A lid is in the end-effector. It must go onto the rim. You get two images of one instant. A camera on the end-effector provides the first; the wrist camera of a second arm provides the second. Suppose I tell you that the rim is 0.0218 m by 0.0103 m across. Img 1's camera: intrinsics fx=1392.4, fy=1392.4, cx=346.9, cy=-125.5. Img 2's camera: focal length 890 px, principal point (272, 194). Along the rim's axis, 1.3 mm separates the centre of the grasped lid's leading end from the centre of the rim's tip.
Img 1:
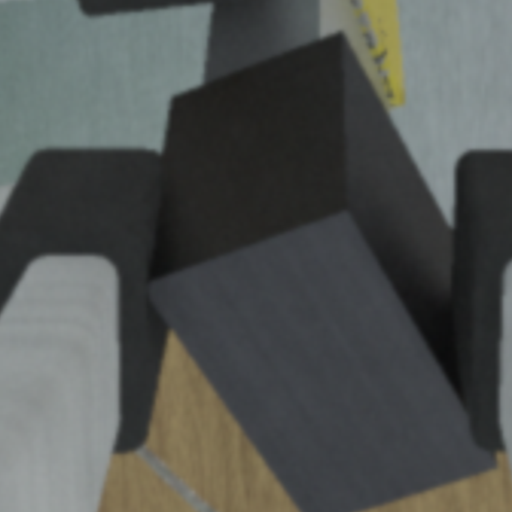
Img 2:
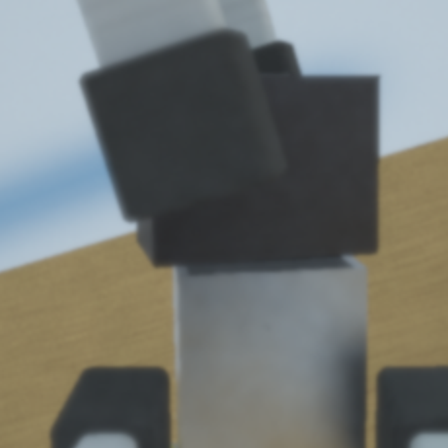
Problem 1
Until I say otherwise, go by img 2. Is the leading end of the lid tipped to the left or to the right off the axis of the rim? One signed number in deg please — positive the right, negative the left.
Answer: 0

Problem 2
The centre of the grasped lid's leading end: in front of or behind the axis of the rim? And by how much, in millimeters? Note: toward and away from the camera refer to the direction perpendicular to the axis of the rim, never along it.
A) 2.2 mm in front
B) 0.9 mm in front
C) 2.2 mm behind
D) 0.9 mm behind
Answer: C

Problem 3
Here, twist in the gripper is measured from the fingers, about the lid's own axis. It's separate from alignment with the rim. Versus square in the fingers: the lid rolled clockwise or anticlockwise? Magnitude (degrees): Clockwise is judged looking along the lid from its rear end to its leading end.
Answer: anticlockwise, 25 degrees

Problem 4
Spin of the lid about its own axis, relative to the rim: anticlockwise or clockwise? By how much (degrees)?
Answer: anticlockwise, 6 degrees

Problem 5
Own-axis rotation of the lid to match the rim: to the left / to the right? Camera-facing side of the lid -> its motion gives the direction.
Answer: left
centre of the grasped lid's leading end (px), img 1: (326, 181)
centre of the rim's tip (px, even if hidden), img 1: (304, 190)
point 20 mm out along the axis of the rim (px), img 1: (301, 375)
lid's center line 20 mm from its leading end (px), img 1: (327, 370)
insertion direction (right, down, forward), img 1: [-0.02, -0.46, 0.89]
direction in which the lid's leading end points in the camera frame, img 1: [-0.02, -0.46, 0.89]
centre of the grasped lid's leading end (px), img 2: (253, 249)
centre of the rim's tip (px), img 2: (266, 263)
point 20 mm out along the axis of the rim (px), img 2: (264, 94)
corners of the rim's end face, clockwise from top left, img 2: (172, 258), (345, 250), (367, 268), (177, 277)
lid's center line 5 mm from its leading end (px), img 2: (253, 208)
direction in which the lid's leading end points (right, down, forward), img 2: [0.01, 0.99, 0.14]
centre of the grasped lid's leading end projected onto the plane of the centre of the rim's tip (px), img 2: (253, 259)
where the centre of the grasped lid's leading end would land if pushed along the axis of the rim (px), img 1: (326, 171)

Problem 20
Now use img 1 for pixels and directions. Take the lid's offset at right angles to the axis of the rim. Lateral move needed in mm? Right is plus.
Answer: -1.9 mm
